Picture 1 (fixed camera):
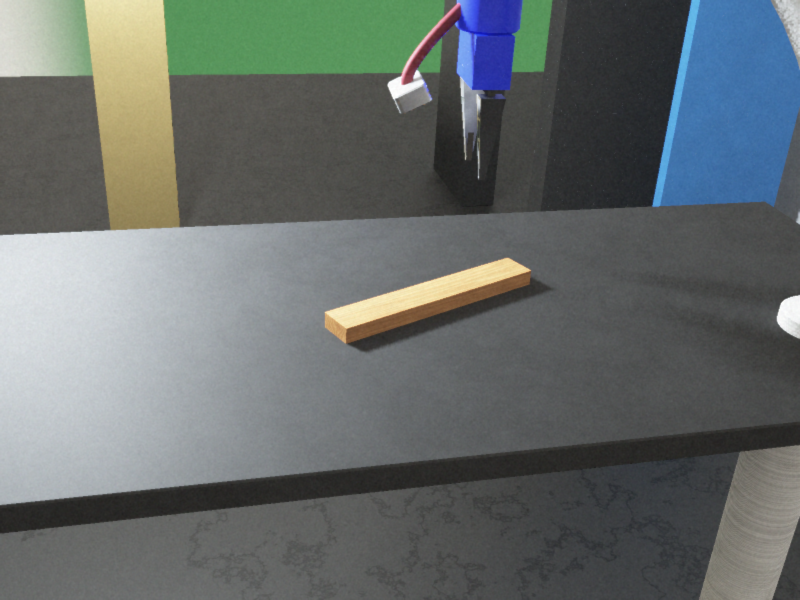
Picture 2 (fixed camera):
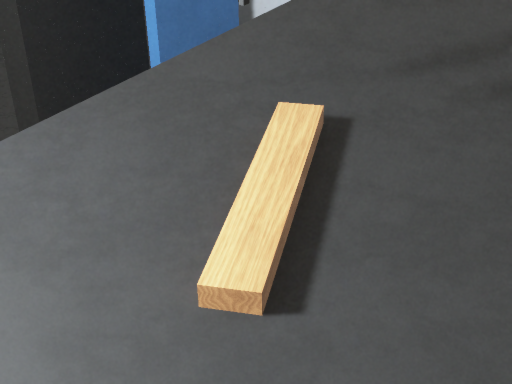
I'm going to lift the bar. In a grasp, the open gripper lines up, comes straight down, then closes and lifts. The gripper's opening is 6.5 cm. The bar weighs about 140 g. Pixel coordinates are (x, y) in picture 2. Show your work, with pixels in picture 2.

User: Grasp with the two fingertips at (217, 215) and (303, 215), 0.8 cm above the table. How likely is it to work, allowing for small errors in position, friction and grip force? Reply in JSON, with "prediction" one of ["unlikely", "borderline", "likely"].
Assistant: Way in: clear.
The fingers overlap it by 1.1 cm from their tips.
Width at the pads: 4.4 cm
Once gripped, the pads press on it about 10° from head-on.
Weight: about 140 g
Center of mass: (272, 189), 3.6 cm horizontally from the middle of where it's gripped
The pads can hold that.
Answer: {"prediction": "likely"}
